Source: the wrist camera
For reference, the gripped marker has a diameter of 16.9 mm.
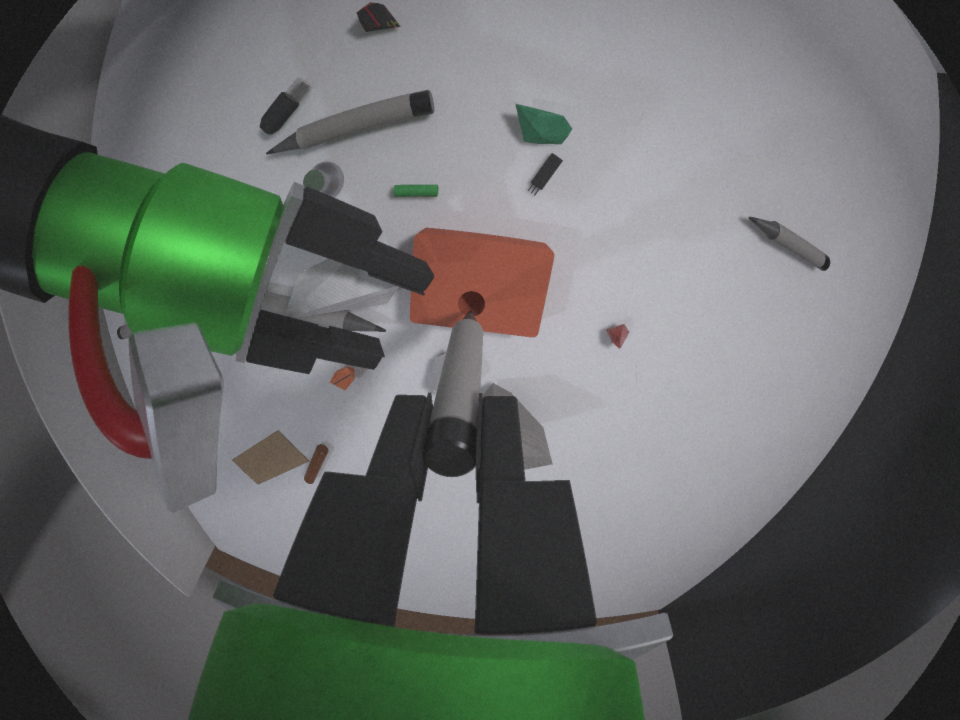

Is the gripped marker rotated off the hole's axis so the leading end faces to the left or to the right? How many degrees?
0°
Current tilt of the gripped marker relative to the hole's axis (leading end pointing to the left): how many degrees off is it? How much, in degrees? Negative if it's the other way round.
0
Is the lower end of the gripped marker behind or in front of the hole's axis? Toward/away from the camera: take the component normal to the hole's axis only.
Behind
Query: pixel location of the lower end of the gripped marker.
(470, 311)
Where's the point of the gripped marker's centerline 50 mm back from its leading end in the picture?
(465, 349)
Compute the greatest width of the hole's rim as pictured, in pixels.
27 px
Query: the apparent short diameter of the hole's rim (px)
25 px
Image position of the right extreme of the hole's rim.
(485, 306)
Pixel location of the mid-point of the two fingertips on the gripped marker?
(456, 411)
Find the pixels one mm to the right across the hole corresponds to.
1.6
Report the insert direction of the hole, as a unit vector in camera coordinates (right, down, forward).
[0.01, -0.49, 0.87]
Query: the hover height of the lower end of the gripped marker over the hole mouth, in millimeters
8.4 mm
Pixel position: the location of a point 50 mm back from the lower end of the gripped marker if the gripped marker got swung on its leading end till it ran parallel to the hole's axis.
(465, 350)
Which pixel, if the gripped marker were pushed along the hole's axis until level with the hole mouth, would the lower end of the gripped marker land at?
(471, 306)
